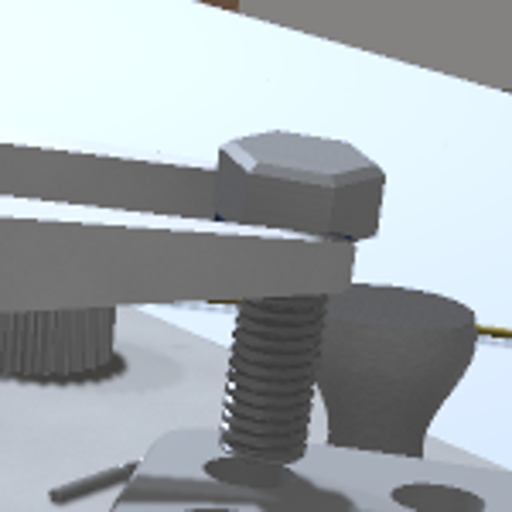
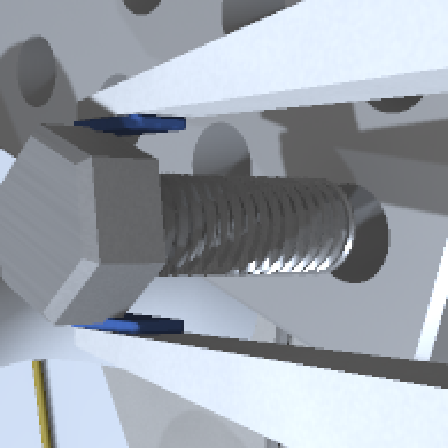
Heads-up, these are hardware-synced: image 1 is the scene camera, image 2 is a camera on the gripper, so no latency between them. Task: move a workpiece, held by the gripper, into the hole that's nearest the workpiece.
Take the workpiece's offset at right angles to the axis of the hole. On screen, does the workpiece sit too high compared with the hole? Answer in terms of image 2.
Yes

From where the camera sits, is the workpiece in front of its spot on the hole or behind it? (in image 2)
behind

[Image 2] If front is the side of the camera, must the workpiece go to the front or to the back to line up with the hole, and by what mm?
To the front, 1.1 mm.

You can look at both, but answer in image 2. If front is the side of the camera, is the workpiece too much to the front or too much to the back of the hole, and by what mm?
Too much to the back, 1.1 mm.

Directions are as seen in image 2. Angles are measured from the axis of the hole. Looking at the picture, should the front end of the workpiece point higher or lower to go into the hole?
higher

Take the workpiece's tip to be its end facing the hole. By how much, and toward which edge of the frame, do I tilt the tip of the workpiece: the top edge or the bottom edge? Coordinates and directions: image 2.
5° toward the top edge

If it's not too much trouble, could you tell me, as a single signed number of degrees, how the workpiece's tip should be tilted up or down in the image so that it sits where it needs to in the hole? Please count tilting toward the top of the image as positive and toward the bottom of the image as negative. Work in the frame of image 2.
+5°
